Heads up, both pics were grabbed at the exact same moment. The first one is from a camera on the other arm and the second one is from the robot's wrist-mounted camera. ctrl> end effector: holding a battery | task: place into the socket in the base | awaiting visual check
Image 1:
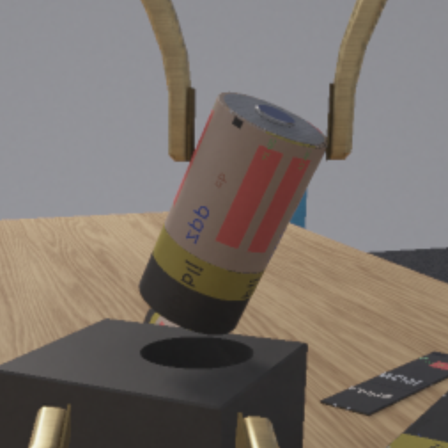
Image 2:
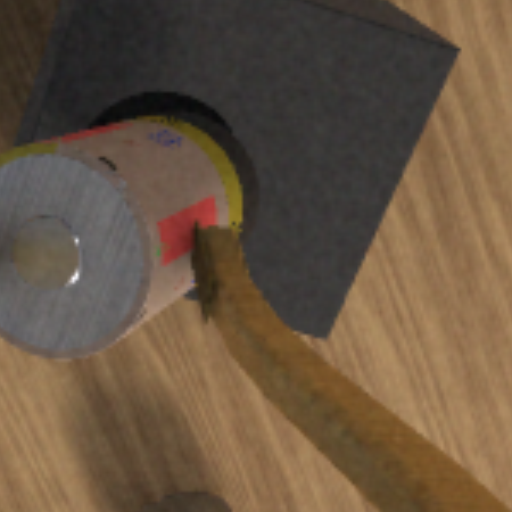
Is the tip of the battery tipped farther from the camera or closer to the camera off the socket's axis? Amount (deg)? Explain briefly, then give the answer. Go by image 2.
Tip at (177, 194)
50 mm back along its center line: (77, 239)
If it were straight, that would be at (208, 305)
The difference has a component of 81.5 px closer to the camera
At about 5.85 px/mm, that's 81.5 / 5.85 = 13.9 mm
Its rear end leans asin(13.9 / 50) = 16° that way, so its tip points farther from the camera
Answer: farther, 16 degrees
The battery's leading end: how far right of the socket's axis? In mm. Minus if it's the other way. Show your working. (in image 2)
Tip at (177, 194), socket at (157, 173)
Gap along the axis ≈ 15.4 mm
Pushed straight in, it lands at (170, 169)
Its miss has a component of 13.7 px right
Scale that way ≈ 4.8 px/mm
Offset = 13.7 / 4.8 = 2.9 mm
Answer: 2.9
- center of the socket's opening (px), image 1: (196, 351)
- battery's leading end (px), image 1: (187, 304)
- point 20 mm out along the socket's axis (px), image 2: (165, 207)
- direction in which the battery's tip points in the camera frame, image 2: [0.45, -0.14, 0.88]
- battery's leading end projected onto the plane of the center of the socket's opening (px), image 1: (187, 352)
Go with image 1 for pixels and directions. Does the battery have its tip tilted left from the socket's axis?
yes
